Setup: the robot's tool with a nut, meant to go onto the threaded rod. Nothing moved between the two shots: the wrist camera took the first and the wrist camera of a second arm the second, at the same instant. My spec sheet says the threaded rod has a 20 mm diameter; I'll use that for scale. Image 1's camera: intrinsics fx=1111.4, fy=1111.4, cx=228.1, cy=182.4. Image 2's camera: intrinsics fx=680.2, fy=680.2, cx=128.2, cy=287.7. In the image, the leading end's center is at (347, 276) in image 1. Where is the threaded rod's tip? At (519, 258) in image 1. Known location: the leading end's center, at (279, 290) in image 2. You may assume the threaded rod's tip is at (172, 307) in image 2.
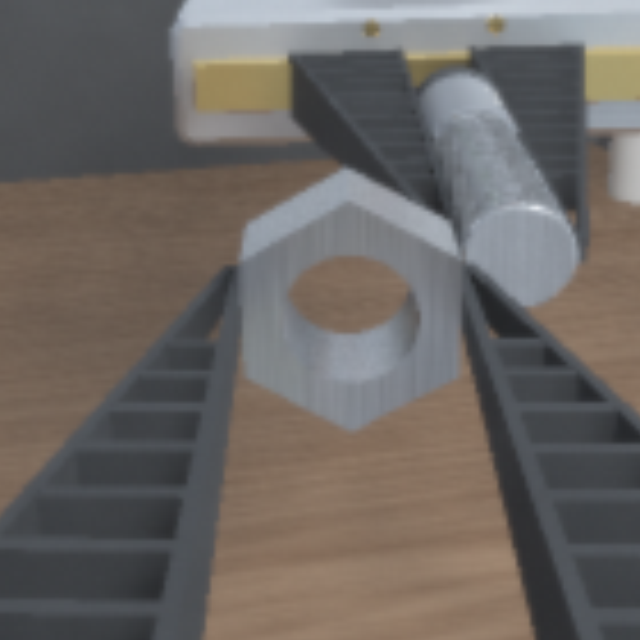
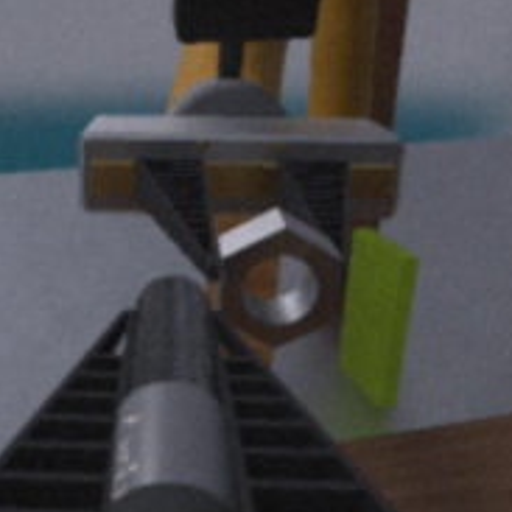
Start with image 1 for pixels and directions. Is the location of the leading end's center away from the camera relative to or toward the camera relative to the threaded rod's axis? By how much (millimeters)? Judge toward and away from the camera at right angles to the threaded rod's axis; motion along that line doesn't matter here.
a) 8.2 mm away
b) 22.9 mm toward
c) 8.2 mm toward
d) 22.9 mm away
c
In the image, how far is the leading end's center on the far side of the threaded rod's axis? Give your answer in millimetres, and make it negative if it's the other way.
-8.2
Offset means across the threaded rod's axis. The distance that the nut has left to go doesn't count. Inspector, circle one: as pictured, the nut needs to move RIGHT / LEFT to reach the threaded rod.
Right
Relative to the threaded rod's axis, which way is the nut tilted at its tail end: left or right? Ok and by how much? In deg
0 degrees
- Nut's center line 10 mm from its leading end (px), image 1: (349, 301)
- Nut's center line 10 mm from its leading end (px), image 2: (274, 276)
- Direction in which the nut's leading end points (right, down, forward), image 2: [-0.07, 0.40, -0.91]
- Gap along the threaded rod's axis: 10.0 mm
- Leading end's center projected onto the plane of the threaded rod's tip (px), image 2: (284, 304)
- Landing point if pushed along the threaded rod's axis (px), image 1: (346, 252)
